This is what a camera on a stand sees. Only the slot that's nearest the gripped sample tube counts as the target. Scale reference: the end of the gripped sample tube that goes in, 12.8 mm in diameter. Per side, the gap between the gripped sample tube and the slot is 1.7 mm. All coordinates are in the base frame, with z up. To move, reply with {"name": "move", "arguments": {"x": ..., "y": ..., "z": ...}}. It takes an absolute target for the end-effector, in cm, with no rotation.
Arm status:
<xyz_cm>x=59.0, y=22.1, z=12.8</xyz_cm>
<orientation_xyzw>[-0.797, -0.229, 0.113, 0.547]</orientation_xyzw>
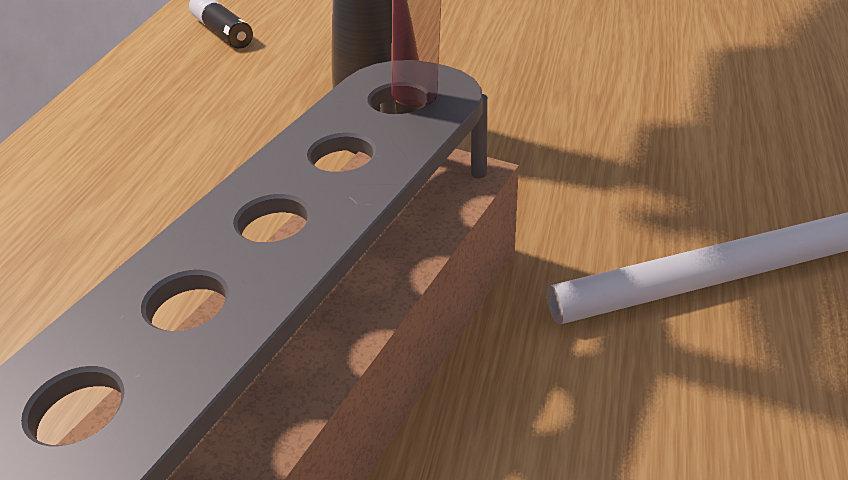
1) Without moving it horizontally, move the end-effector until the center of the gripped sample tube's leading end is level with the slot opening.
{"name": "move", "arguments": {"x": 59.0, "y": 22.1, "z": 12.6}}

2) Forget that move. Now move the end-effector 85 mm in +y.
{"name": "move", "arguments": {"x": 59.0, "y": 30.6, "z": 12.8}}
